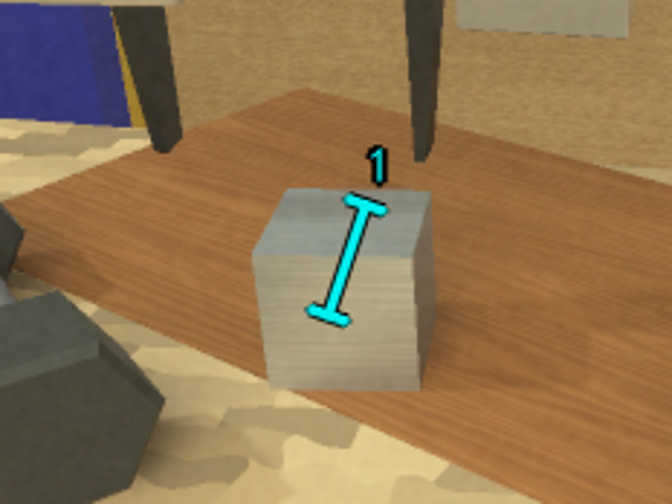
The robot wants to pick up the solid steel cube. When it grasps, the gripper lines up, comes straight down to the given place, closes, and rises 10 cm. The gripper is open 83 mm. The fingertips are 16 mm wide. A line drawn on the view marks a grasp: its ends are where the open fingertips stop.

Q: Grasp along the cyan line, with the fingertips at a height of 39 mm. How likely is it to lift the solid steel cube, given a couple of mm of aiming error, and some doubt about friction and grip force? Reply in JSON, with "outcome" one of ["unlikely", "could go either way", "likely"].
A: {"outcome": "likely"}
